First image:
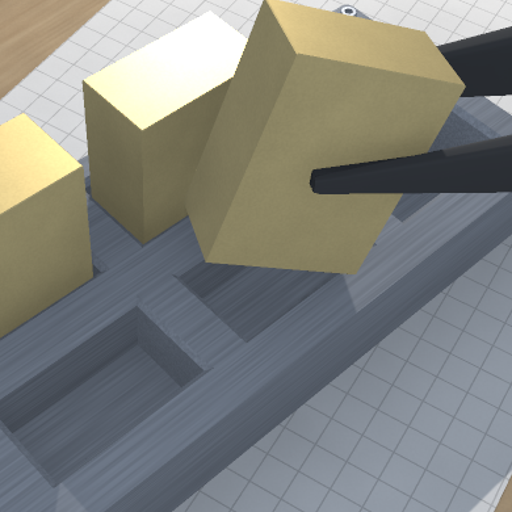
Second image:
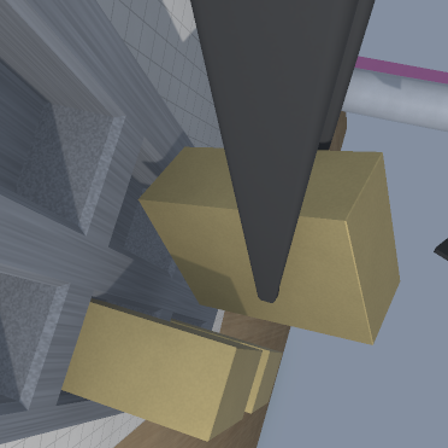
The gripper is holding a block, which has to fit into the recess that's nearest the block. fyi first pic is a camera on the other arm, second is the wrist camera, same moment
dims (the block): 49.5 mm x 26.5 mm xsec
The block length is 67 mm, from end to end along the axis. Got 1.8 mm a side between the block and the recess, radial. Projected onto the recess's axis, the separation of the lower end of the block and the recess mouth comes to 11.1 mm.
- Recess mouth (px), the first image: [275, 258]
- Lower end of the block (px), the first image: [269, 239]
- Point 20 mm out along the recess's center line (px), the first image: [282, 215]
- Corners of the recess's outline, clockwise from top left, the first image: [178, 273], [300, 189], [368, 244], [246, 335]
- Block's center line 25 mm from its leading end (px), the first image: [302, 172]
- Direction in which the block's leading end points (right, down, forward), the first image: [-0.33, 0.68, 0.65]
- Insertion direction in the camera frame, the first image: [-0.05, 0.55, 0.83]
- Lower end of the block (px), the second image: [191, 230]
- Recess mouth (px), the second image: [160, 218]
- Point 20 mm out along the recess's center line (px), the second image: [214, 232]
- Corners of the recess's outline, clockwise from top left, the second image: [144, 145], [194, 201], [172, 272], [113, 242]
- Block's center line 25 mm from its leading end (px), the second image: [252, 238]
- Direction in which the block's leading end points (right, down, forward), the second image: [-0.84, -0.17, 0.52]
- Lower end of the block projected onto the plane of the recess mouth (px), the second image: [162, 222]
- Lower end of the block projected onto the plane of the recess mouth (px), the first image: [266, 262]
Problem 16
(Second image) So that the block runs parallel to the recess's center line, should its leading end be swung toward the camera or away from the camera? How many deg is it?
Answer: Toward, 20 deg
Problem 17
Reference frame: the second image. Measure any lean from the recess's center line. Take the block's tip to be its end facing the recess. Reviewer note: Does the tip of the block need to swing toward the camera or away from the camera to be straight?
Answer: The tip needs to swing 20° toward the camera.
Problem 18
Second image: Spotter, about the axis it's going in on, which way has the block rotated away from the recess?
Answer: Clockwise
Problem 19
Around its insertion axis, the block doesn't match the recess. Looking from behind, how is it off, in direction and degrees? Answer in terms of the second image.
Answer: Clockwise by 29°
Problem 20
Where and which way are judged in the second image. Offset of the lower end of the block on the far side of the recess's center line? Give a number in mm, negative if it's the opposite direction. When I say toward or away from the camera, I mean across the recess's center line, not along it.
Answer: +3
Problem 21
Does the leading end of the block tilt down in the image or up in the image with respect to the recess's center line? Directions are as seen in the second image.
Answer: Down
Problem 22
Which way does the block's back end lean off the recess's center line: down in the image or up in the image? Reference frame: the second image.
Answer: Up
